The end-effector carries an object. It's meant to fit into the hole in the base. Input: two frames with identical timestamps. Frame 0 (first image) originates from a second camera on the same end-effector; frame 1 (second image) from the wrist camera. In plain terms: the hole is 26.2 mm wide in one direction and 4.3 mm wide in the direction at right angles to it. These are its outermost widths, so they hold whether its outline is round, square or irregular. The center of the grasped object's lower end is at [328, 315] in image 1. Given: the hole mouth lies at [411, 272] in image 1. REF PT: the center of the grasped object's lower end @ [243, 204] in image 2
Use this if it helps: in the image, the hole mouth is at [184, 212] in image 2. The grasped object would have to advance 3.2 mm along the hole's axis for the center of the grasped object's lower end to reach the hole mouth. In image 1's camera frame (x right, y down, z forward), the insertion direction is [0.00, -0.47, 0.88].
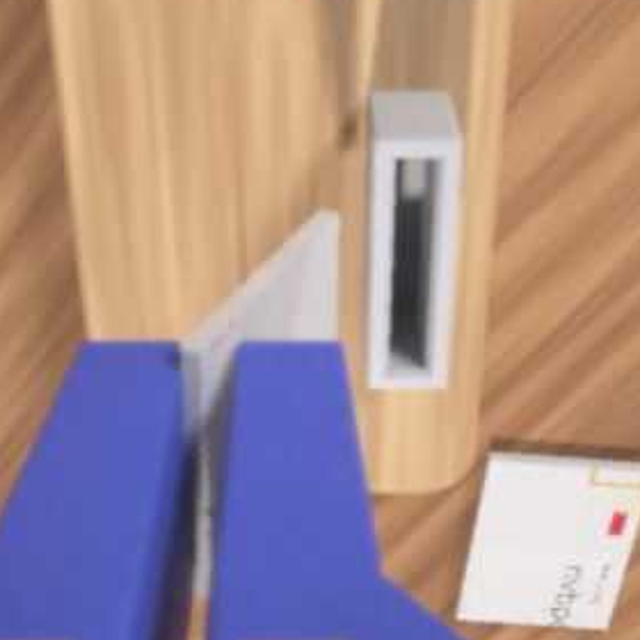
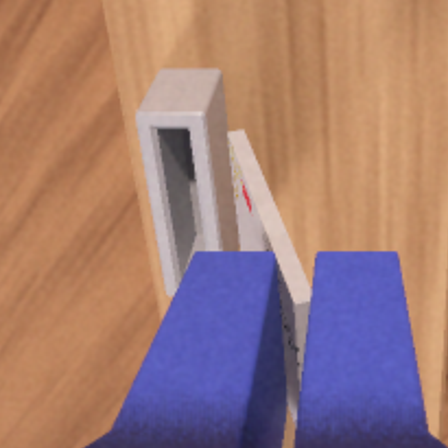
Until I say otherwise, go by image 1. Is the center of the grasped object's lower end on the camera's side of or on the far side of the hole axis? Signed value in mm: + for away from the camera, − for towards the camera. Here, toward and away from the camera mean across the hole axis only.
2.6
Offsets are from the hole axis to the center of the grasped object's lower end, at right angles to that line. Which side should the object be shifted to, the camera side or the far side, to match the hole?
The camera side, 2.6 mm.
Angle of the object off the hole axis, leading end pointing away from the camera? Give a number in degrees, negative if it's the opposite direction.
7
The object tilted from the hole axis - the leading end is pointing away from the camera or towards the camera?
Away
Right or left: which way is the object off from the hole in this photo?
It's off to the left.
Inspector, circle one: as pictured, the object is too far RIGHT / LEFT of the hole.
Left
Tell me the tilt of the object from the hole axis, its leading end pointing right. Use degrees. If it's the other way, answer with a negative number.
19
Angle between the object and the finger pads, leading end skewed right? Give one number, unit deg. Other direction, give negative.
20
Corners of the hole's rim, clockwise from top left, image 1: [395, 160], [437, 160], [426, 373], [388, 373]
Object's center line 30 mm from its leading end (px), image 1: [206, 466]
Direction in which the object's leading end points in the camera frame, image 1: [0.34, -0.37, 0.87]
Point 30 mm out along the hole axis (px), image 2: [129, 365]
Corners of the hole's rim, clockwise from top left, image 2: [155, 129], [187, 129], [209, 285], [180, 285]
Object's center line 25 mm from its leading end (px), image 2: [291, 335]
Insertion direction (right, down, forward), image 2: [0.00, -0.53, 0.85]
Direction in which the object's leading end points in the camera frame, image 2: [-0.34, -0.57, 0.75]
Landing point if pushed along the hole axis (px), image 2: [246, 191]
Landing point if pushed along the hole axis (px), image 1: [327, 299]
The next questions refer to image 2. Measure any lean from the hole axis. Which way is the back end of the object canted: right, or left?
It's canted right.
